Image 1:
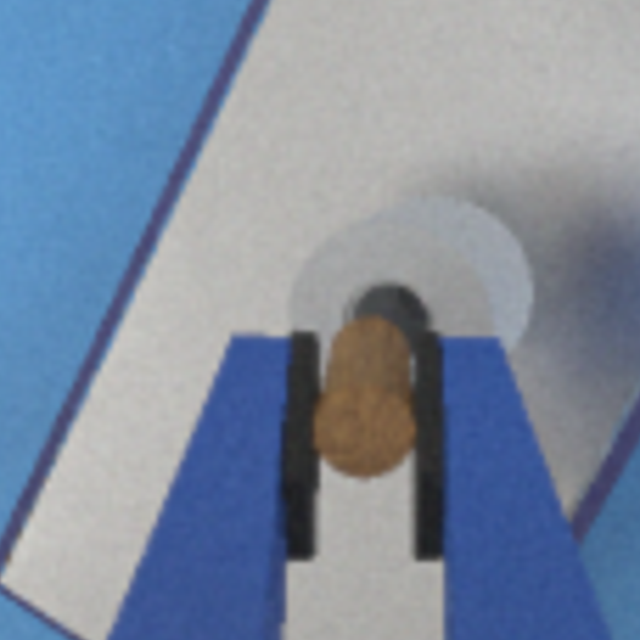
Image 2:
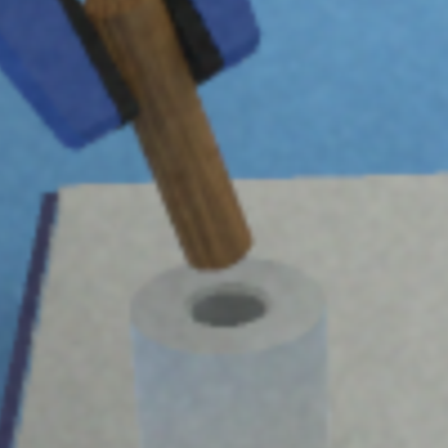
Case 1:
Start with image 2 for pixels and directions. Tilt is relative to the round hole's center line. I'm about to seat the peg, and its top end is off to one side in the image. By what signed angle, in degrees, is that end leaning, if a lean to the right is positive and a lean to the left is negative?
-14.2°

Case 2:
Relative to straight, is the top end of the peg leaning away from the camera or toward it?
It leans 10.8 degrees toward the camera.

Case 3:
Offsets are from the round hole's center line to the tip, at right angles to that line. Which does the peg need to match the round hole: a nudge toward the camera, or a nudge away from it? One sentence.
It needs a nudge toward the camera.
